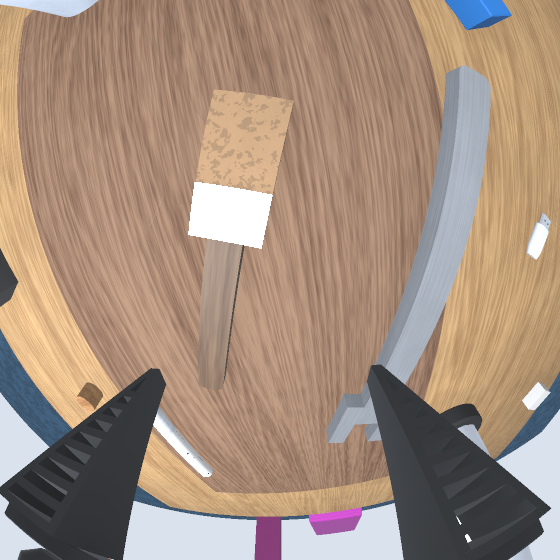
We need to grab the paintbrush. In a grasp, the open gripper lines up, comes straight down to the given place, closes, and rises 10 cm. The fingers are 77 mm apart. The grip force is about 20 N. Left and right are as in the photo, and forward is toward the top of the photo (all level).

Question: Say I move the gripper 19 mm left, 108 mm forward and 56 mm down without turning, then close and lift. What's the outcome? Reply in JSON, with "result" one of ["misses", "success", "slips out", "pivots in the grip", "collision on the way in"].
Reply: {"result": "slips out"}

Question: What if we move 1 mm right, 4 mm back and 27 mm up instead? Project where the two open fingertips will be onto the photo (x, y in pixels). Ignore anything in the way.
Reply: (142, 440) and (388, 442)

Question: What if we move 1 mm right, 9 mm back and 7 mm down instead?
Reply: (175, 381) and (360, 378)
